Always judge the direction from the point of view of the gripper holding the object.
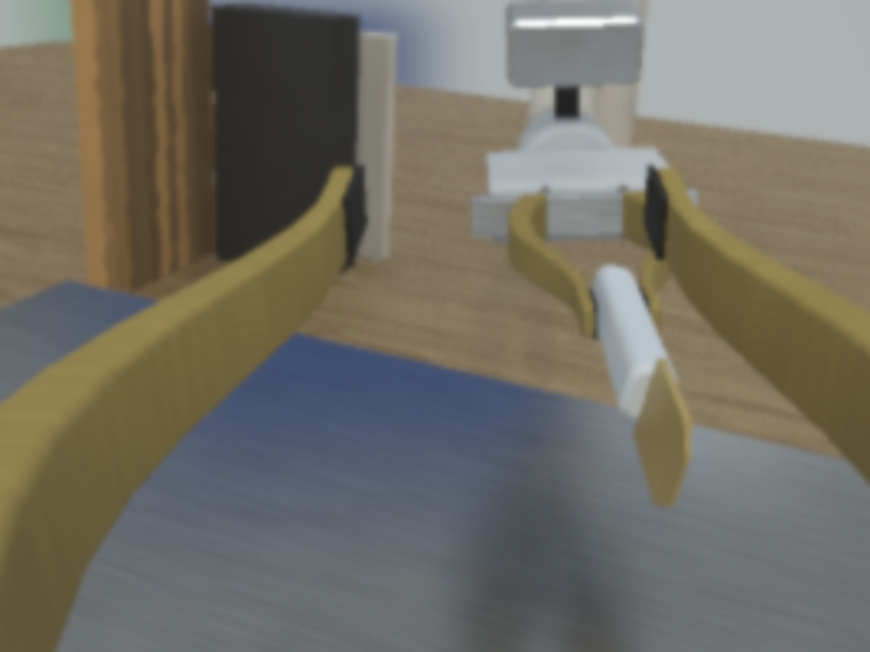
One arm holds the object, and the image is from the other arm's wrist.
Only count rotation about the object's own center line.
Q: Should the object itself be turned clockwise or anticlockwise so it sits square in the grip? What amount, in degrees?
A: clockwise, 16°
